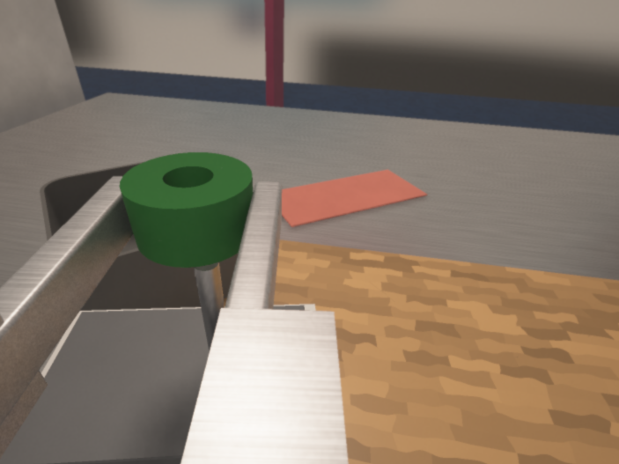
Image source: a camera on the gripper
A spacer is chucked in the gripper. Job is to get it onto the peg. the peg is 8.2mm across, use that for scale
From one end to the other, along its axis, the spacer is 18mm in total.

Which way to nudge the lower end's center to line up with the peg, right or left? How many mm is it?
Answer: 1.0 mm right
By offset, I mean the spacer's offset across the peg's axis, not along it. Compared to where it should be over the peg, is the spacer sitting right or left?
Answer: left
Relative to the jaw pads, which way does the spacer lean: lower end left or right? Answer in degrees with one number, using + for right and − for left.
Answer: 0
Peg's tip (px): (206, 262)
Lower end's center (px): (197, 231)
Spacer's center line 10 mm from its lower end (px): (192, 202)
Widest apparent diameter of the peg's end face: 26 px
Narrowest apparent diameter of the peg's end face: 15 px
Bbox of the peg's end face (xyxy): [193, 255, 218, 271]
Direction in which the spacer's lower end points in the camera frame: [-0.03, 0.81, 0.59]
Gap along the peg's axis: 12.5 mm
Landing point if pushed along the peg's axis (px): (202, 263)
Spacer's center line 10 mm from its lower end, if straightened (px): (192, 202)
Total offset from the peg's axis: 1.0 mm
